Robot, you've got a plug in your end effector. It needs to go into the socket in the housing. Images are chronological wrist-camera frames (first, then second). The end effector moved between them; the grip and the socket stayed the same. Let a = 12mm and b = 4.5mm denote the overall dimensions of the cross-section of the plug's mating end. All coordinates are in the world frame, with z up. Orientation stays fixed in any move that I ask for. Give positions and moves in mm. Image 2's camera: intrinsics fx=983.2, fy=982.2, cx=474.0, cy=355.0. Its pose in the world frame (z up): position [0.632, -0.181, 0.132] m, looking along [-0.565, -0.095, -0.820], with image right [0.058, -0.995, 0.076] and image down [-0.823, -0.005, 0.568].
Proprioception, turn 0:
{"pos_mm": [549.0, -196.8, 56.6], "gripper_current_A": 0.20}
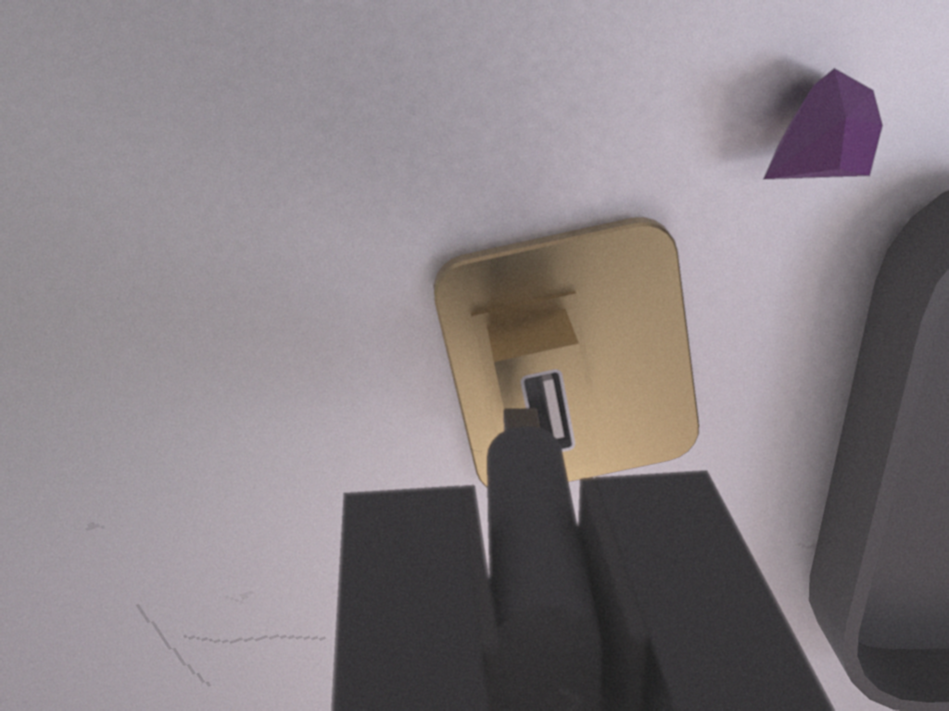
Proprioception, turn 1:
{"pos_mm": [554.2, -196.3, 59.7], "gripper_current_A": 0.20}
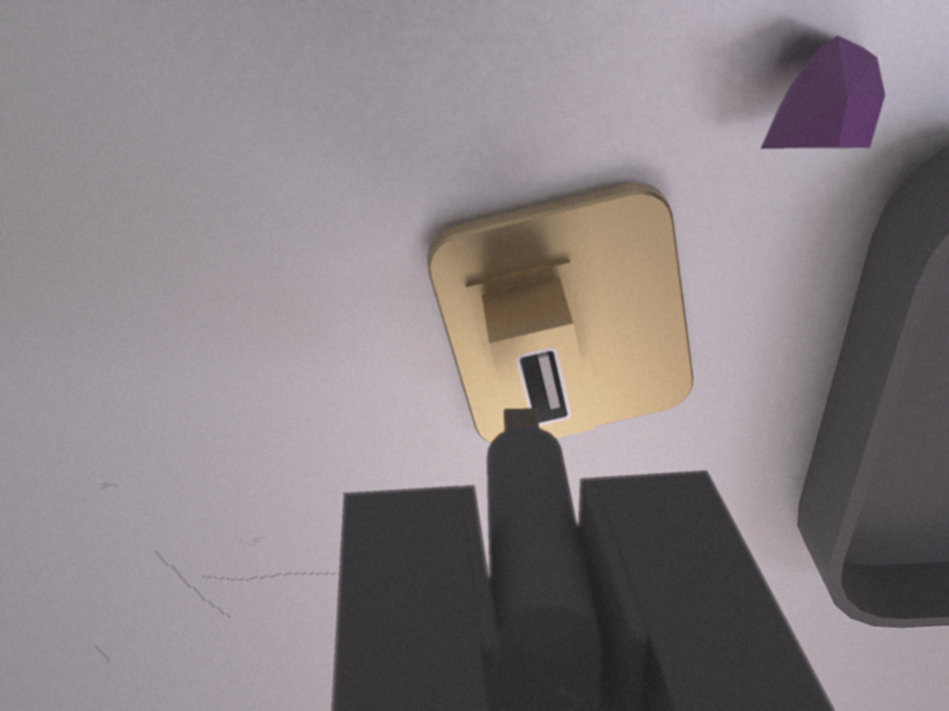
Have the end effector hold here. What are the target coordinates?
[554.2, -196.3, 59.7]
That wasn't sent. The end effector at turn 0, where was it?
[549.0, -196.8, 56.6]
